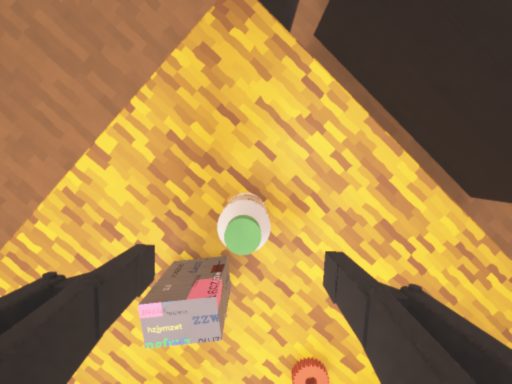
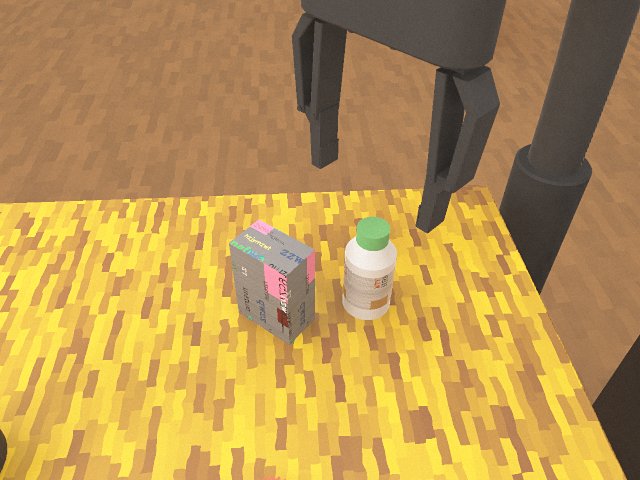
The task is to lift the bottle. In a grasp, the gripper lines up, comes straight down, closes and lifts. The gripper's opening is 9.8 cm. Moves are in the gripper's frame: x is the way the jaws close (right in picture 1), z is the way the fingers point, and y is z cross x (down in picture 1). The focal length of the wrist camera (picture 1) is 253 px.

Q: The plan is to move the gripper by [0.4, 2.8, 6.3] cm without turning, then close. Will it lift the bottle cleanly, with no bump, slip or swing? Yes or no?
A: No

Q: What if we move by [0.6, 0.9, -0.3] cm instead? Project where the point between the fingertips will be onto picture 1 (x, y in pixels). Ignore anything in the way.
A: [249, 282]

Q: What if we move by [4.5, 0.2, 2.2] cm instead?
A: [308, 257]

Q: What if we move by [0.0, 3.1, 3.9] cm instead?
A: [240, 284]

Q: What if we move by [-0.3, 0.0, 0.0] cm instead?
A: [234, 264]

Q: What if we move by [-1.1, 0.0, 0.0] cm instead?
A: [220, 264]

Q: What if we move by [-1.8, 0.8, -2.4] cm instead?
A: [199, 298]

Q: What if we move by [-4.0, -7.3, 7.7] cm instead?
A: [200, 145]
